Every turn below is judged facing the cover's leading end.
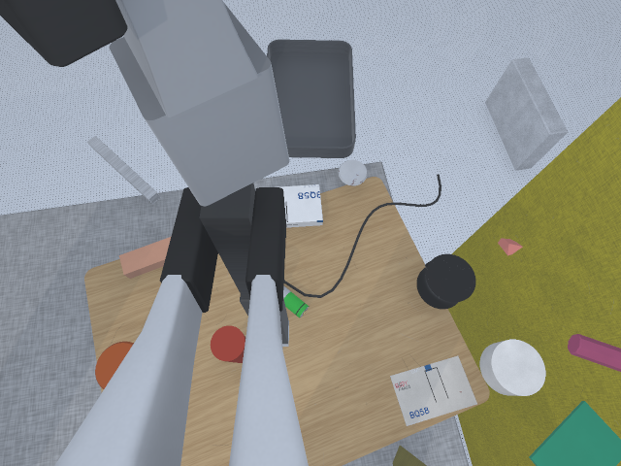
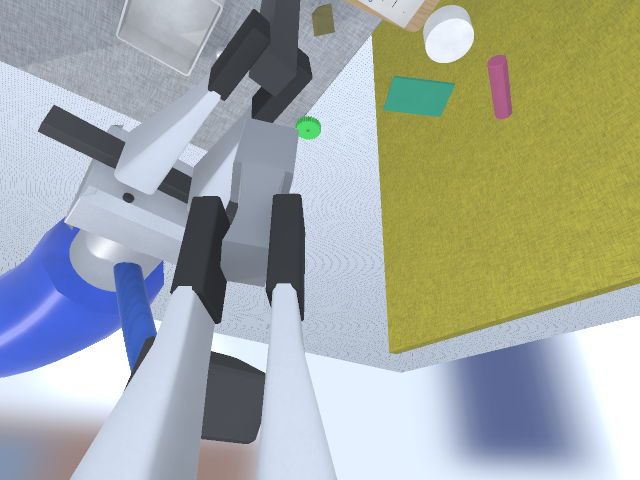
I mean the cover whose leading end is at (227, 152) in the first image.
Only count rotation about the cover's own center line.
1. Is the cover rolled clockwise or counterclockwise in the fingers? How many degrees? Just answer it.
15.4° counterclockwise
